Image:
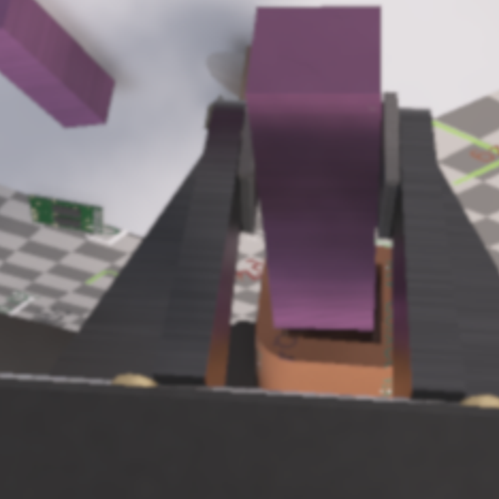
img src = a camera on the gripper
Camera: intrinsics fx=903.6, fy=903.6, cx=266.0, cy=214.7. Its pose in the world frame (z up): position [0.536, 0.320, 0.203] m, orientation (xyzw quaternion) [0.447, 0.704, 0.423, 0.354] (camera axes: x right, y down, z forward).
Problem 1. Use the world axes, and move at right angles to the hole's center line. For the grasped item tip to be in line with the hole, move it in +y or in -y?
+y

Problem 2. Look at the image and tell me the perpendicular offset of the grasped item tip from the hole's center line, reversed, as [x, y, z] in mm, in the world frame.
[0.8, 2.1, -5.2]

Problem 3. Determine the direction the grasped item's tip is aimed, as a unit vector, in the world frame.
[0.87, 0.44, 0.25]

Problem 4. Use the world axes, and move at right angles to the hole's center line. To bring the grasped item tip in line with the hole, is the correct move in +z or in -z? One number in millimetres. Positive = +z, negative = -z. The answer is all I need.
-5

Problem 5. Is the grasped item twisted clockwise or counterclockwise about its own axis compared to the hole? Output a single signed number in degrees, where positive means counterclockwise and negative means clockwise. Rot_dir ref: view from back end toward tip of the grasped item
1

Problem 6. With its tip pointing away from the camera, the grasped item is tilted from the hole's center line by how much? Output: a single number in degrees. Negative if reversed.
2

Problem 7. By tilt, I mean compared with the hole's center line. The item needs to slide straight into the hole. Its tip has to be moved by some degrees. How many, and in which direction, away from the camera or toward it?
2 degrees, toward the camera.

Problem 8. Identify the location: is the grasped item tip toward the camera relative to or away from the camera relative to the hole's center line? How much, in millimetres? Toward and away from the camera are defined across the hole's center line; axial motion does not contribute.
5 mm toward

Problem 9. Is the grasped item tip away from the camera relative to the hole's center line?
no

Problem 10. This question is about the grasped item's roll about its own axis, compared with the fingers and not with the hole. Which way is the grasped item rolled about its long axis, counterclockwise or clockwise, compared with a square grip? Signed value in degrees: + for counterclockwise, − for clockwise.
0

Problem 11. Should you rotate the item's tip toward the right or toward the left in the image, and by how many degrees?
Toward the left, 3°

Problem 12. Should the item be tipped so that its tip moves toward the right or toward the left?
Its tip should move toward the left.

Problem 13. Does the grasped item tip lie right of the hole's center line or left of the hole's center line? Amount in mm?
2 mm left

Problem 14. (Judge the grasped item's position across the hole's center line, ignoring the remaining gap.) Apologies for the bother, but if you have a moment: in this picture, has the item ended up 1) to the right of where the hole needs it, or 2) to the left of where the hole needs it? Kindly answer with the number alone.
2

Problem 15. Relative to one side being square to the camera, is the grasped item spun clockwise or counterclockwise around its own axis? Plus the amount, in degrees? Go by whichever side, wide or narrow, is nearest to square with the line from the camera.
4° clockwise

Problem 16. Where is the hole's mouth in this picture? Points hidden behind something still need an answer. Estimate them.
(333, 299)

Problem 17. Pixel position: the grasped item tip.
(325, 287)

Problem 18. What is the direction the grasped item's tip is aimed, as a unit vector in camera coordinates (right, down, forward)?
[0.07, 0.62, 0.78]

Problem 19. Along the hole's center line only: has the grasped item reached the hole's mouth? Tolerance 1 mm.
no

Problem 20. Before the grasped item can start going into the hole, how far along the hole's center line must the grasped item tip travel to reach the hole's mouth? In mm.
11 mm

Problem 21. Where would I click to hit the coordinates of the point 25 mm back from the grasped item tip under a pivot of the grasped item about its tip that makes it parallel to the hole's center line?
(331, 193)

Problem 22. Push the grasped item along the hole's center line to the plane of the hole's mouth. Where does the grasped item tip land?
(322, 322)

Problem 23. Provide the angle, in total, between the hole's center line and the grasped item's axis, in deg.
4
